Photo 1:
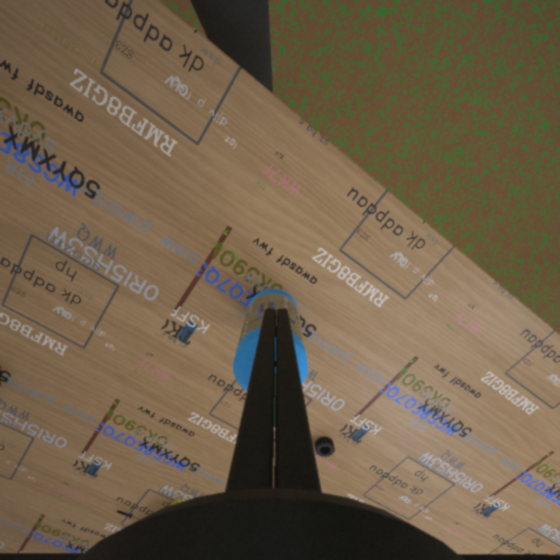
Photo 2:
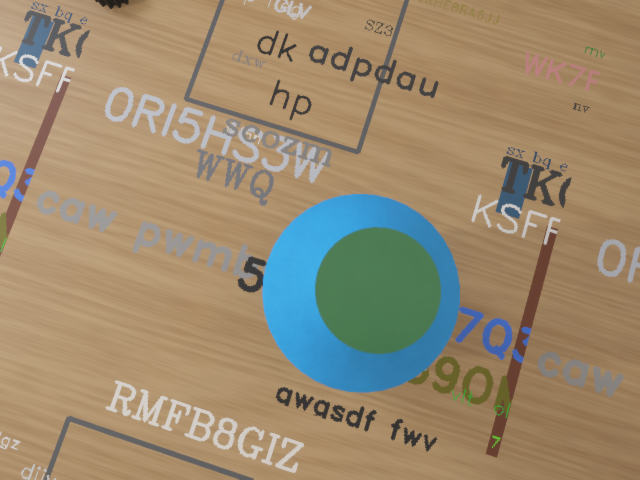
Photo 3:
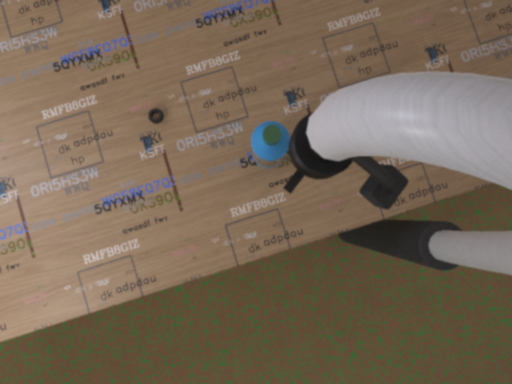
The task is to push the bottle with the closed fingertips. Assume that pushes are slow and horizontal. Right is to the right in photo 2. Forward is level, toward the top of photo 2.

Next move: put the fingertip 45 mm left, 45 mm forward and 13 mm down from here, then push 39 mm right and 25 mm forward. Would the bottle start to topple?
Yes.
